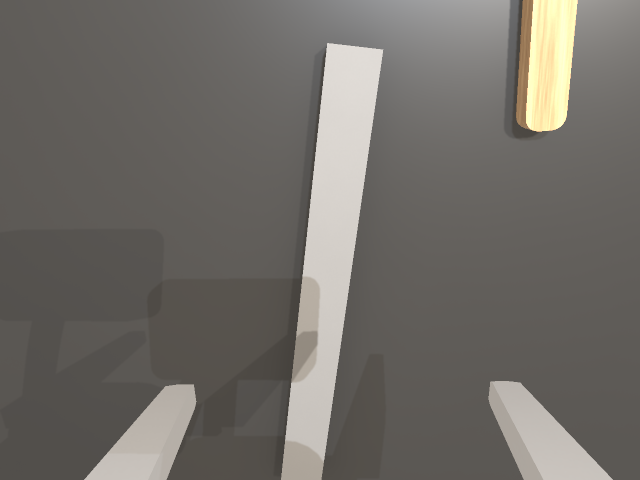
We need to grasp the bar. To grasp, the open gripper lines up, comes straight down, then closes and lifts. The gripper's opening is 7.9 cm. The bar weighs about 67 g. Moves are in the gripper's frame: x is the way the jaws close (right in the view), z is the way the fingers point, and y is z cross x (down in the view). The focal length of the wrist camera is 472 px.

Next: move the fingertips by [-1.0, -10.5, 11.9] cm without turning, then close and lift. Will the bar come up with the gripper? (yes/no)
no

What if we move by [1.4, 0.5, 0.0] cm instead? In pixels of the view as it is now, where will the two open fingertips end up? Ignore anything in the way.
[247, 406] and [540, 404]

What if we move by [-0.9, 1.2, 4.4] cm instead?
[207, 342] and [423, 339]

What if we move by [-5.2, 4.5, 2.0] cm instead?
[78, 465] and [305, 464]

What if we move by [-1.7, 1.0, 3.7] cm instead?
[178, 349] and [403, 346]

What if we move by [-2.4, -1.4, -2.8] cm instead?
[34, 425] and [416, 422]

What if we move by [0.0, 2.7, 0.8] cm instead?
[213, 449] and [472, 447]
